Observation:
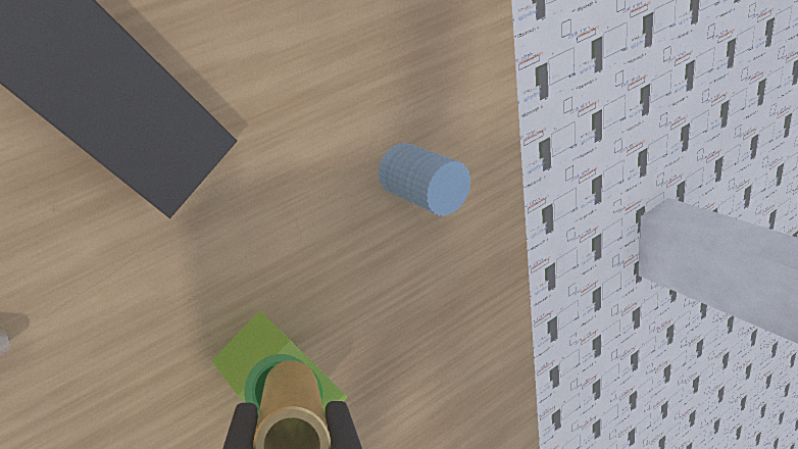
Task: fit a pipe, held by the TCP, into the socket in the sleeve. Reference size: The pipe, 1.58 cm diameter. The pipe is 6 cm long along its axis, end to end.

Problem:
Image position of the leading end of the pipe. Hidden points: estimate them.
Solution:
(291,387)
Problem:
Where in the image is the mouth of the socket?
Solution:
(279,390)
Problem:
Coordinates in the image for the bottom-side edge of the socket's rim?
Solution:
(279,417)
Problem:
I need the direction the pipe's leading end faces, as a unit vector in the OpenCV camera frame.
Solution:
[-0.01, 0.07, 1.00]
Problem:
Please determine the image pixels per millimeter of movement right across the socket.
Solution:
3.1
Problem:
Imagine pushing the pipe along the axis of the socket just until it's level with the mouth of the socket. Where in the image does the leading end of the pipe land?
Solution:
(295,389)
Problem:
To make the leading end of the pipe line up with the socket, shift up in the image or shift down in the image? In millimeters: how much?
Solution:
0 mm
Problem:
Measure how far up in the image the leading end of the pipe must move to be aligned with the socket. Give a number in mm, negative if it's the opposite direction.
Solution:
0
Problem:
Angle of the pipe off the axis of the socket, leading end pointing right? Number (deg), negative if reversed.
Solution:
-8
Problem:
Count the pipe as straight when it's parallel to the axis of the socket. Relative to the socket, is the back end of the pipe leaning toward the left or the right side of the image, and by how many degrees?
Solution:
Toward the right side, 8 degrees
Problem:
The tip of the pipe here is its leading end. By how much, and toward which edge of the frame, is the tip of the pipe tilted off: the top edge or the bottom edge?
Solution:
15° toward the top edge
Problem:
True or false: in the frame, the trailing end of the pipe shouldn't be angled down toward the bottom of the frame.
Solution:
True
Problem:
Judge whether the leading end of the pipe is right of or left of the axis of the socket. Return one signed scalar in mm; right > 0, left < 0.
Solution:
5
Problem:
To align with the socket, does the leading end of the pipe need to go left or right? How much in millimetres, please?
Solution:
left, 5 mm
